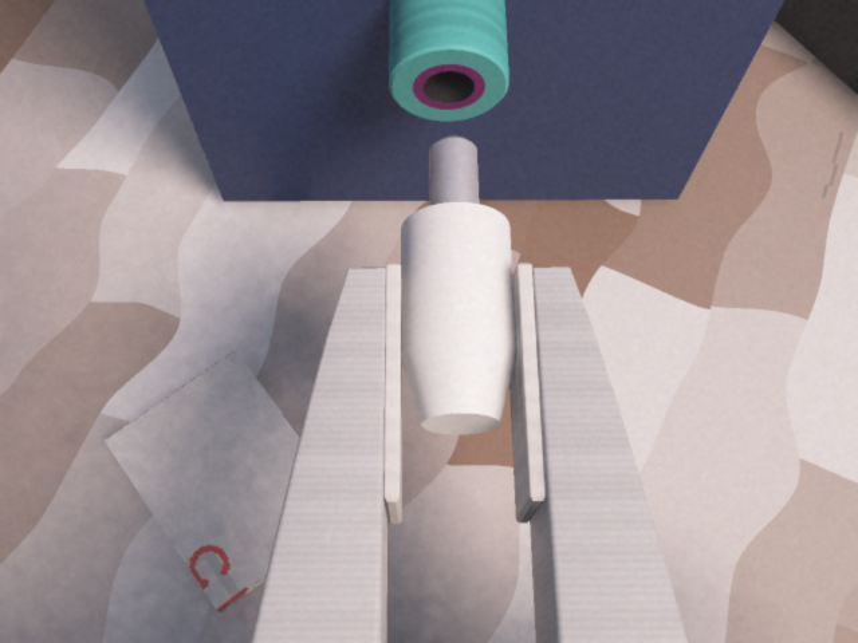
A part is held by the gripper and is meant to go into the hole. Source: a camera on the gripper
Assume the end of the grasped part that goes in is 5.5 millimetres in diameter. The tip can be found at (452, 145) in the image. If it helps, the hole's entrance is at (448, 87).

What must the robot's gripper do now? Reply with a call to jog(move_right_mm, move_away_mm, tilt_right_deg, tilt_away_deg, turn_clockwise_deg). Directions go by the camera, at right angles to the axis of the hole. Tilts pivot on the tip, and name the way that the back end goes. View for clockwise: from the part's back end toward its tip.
jog(-0.3, 0.0, 0, 0, 0)
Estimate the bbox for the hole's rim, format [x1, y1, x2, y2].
[423, 70, 474, 103]
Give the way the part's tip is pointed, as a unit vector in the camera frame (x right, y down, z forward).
[-0.01, -0.92, 0.39]
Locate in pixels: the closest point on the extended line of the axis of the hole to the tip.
(450, 145)
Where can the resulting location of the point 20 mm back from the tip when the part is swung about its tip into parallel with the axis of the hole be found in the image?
(456, 305)
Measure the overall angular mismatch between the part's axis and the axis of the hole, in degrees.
0
